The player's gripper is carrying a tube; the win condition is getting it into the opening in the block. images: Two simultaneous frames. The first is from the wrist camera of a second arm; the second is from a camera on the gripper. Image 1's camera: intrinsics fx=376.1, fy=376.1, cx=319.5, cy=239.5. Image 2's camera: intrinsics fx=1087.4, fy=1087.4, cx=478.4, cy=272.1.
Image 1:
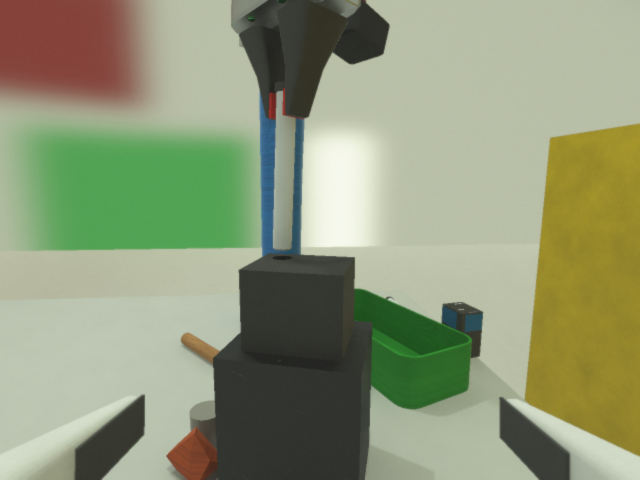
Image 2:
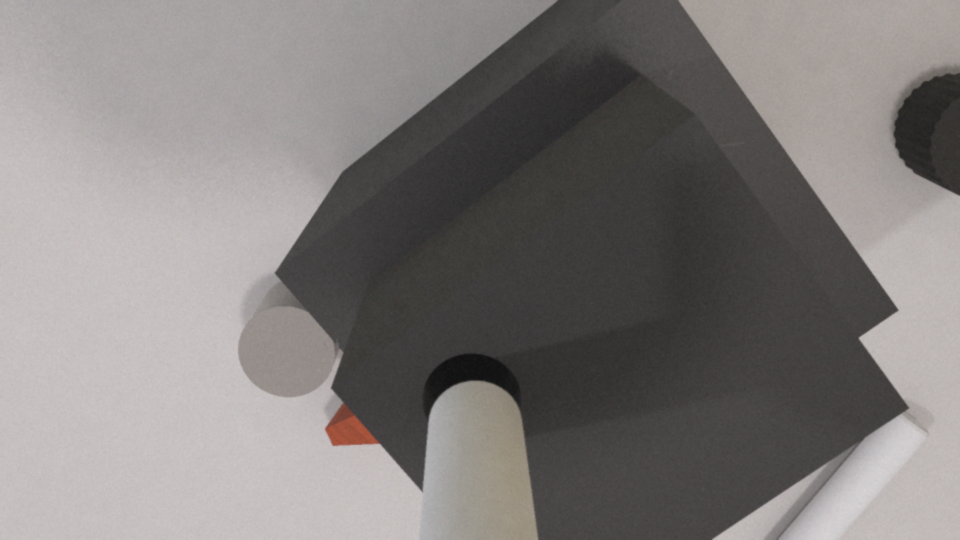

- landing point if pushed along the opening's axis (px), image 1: (282, 258)
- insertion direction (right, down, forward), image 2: [0.01, -0.28, 0.96]
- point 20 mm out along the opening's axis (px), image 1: (282, 229)
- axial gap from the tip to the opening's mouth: 6.4 mm
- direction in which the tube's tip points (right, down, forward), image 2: [-0.01, -0.24, 0.97]
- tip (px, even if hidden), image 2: (475, 422)
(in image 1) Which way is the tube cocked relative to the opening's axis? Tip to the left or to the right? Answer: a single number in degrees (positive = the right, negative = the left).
-2
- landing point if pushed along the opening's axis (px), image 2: (475, 404)
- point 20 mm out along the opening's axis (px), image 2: (469, 461)
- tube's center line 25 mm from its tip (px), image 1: (283, 212)
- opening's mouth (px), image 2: (471, 399)
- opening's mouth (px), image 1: (282, 257)
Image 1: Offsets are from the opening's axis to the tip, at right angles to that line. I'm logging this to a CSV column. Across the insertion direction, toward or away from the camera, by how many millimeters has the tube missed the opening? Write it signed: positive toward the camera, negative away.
0.8
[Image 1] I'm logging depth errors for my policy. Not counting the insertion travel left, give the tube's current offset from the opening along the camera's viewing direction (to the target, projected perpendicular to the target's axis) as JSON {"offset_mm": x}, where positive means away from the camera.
{"offset_mm": -0.8}
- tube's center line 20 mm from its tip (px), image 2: (476, 484)
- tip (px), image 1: (282, 249)
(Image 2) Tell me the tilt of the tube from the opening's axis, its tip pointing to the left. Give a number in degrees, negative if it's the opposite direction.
1
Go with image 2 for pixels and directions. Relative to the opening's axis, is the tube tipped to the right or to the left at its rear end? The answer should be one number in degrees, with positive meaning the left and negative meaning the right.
-1
